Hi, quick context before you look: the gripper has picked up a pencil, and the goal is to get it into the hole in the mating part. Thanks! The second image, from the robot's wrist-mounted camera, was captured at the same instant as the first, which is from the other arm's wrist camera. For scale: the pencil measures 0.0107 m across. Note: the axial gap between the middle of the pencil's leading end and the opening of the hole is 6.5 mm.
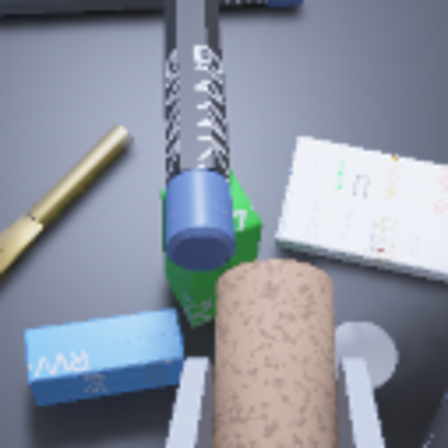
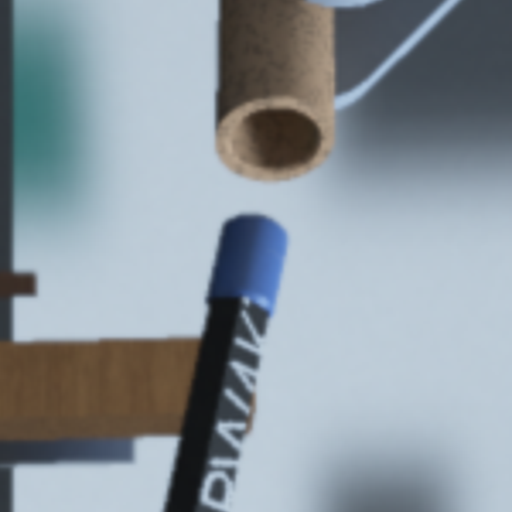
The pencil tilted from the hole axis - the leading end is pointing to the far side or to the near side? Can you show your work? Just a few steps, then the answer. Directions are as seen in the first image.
Leading end at (201, 254)
50 mm back along its center line: (192, 51)
If it were straight, that would be at (212, 15)
The difference has a component of 32.9 px to the far side
At about 3.72 px/mm, that's 32.9 / 3.72 = 8.8 mm
Its tail end leans asin(8.8 / 50) = 10° that way, so its leading end points to the near side
Final answer: Near side
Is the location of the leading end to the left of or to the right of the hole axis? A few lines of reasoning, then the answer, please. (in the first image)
Leading end at (201, 254), hole at (275, 287)
Gap along the axis ≈ 6.5 mm
Pushed straight in, it lands at (199, 291)
Its miss has a component of 75.7 px left
Scale that way ≈ 6.71 px/mm
Offset = 75.7 / 6.71 = 11.3 mm
Final answer: Left
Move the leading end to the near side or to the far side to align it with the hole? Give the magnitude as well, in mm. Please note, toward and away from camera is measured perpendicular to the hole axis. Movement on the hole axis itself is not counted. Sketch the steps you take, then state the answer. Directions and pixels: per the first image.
The first image: leading end at (201, 254), hole at (275, 287)
The second image: leading end at (256, 229), hole at (274, 142)
Let g be the gap along the axis, d the offset away from the first image's camera, and s the offset to the right in the first image
s ≈ -11.3 mm
In the first image it looks 5.2 mm out along the axis: 0.89 g - 0.46 d - 0.02 s = 5.2
In the second image it looks -2.7 mm across the axis (right is positive): -1.0 d + 0.1 s = -2.7
Solving: g = 6.4 mm, d = 1.6 mm
Final answer: Near side, 1.6 mm
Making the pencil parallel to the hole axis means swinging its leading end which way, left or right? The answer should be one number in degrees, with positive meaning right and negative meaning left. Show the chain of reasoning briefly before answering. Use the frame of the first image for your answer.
Leading end at (201, 254)
50 mm back along its center line: (192, 51)
If it were straight, that would be at (212, 15)
The difference has a component of 20.3 px left
At about 5.44 px/mm, that's 20.3 / 5.44 = 3.7 mm
Its tail end leans asin(3.7 / 50) = 4° that way, so its leading end points right
Final answer: -4
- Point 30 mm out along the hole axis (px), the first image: (275, 128)
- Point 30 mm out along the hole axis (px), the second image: (273, 328)
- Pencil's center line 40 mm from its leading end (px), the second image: (203, 473)
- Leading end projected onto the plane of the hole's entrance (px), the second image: (256, 193)
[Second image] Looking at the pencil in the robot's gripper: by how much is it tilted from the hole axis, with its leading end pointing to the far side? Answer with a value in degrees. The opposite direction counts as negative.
-3
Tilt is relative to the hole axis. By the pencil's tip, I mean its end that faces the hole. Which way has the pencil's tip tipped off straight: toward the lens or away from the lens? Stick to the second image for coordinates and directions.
Toward the lens, by 3°.
